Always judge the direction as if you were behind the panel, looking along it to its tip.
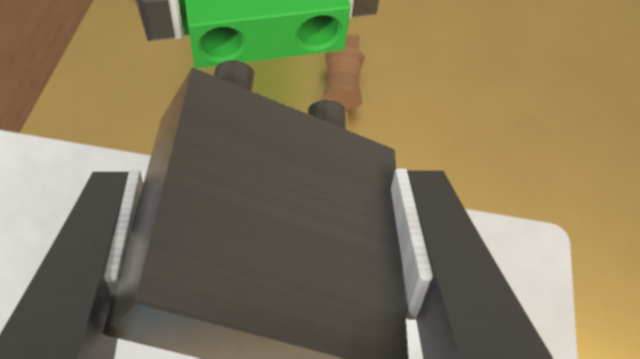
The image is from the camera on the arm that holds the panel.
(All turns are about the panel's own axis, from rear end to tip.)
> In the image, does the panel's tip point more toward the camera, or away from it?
Away
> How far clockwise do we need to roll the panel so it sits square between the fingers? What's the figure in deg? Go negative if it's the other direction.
-27
